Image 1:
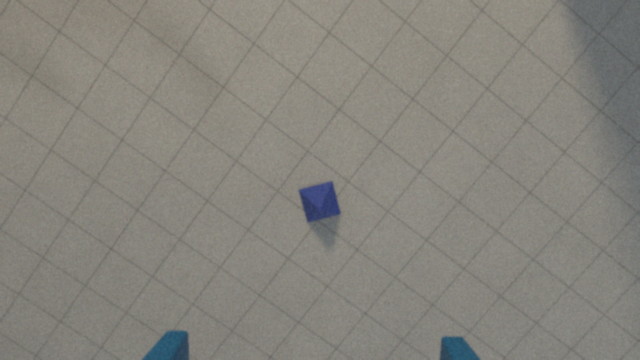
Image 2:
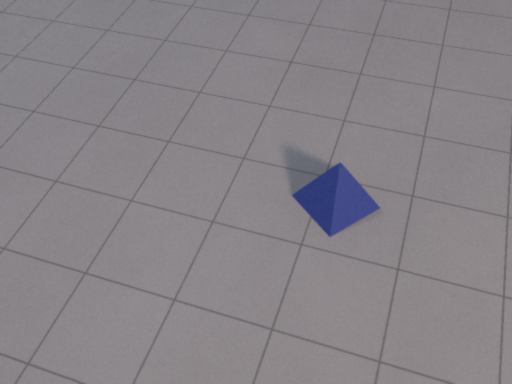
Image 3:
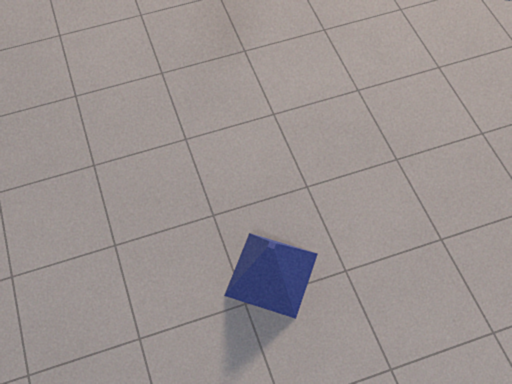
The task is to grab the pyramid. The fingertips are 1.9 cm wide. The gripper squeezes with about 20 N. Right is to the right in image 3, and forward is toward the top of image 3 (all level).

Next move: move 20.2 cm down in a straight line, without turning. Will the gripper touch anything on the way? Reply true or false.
true
